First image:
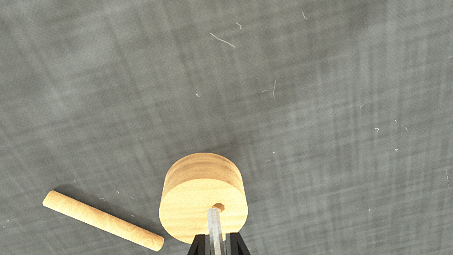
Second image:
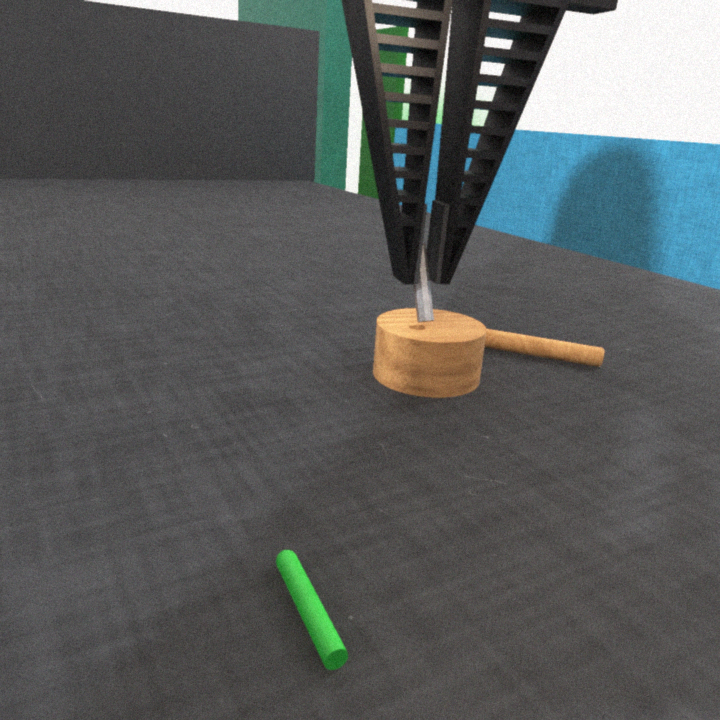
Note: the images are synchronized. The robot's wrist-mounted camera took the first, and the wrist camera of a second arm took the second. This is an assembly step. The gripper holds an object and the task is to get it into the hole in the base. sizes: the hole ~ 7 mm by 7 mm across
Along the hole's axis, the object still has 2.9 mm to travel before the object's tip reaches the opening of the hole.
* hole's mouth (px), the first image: (218, 208)
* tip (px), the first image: (212, 210)
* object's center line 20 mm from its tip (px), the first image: (217, 248)
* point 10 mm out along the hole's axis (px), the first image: (219, 222)
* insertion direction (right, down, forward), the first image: [-0.07, -0.46, 0.89]
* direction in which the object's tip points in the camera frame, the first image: [-0.14, -0.75, 0.65]
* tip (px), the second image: (425, 321)
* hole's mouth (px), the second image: (417, 327)
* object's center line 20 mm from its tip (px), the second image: (420, 275)
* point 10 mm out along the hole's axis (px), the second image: (419, 305)
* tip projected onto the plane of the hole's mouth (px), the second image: (425, 327)
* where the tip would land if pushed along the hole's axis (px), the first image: (212, 206)
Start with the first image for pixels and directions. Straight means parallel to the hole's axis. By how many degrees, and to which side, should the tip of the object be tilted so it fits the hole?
4° to the right
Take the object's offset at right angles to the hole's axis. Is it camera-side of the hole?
Yes.
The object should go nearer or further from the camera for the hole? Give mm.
Further, 1.6 mm.
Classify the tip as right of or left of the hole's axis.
left
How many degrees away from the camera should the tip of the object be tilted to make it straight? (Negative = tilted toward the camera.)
21°
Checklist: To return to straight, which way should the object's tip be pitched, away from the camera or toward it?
The tip should be pitched 21° away from the camera.
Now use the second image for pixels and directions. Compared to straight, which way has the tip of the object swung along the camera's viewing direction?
Toward the camera
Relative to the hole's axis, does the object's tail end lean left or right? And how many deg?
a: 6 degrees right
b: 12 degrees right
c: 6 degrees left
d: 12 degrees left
d
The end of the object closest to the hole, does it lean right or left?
It leans right.
